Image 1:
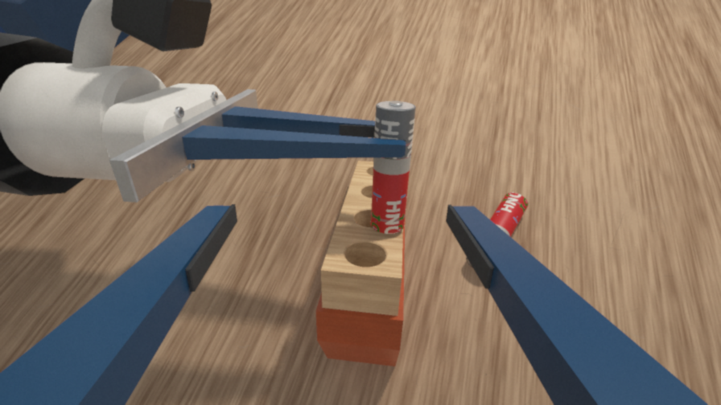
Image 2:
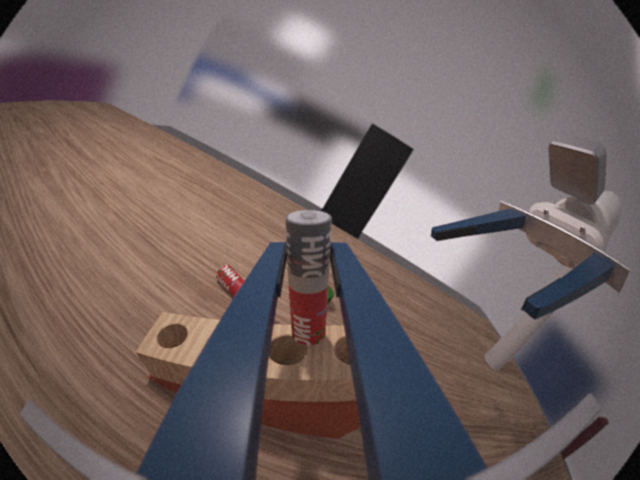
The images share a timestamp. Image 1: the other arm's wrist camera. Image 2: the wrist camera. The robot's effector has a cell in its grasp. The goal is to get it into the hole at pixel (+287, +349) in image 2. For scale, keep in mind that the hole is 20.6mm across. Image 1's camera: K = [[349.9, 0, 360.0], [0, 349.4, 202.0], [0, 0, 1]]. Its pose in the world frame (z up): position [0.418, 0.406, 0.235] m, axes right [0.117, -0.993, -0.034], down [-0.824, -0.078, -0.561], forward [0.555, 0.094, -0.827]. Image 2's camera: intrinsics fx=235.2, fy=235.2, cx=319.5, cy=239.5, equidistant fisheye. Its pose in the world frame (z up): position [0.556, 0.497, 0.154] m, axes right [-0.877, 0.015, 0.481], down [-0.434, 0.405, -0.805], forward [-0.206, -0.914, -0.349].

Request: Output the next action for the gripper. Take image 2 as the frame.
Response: Shift the cell 0.0118 m left and 0.0084 m to the near side. Then slide it straight in.

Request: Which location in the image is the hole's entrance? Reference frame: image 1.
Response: [371, 217]

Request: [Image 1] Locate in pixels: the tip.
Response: [387, 225]

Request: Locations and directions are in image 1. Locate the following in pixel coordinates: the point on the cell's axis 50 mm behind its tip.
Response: [393, 136]

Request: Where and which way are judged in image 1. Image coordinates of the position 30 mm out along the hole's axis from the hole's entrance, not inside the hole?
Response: [373, 169]

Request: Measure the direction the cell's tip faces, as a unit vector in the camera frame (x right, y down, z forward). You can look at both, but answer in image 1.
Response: [-0.02, 0.88, 0.48]

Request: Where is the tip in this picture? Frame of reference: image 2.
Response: [308, 333]

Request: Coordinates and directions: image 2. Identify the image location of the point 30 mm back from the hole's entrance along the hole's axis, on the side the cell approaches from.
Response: [282, 305]

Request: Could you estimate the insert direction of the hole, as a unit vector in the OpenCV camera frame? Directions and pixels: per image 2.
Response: [-0.02, 0.91, 0.40]

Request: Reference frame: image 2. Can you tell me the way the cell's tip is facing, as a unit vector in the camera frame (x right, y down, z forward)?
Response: [-0.02, 0.91, 0.40]

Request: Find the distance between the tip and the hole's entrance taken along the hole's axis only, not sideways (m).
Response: 0.0026 m

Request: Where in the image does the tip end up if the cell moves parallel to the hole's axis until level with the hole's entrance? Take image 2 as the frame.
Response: [308, 336]

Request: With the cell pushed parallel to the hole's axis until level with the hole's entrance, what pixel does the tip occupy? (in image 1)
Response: [387, 229]

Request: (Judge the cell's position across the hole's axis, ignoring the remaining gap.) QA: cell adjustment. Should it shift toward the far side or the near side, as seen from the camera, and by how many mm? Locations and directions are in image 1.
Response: Far side, 11.3 mm
